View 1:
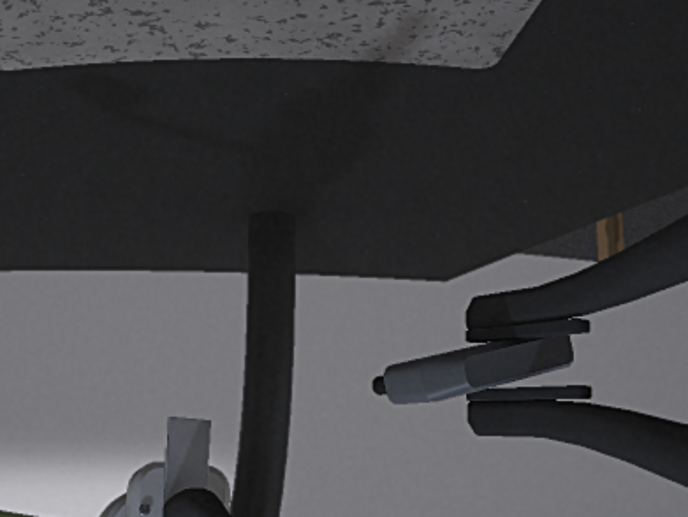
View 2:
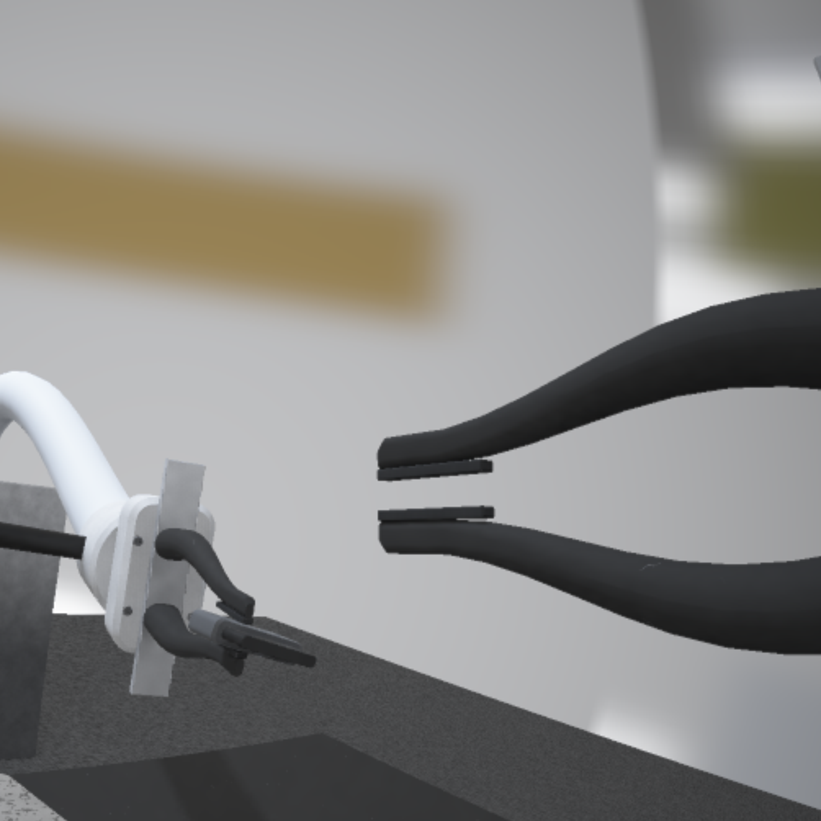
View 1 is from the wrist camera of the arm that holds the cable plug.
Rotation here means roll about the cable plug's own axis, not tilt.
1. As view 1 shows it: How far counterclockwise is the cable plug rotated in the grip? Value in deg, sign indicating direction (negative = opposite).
12.8
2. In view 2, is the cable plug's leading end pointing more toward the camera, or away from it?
toward
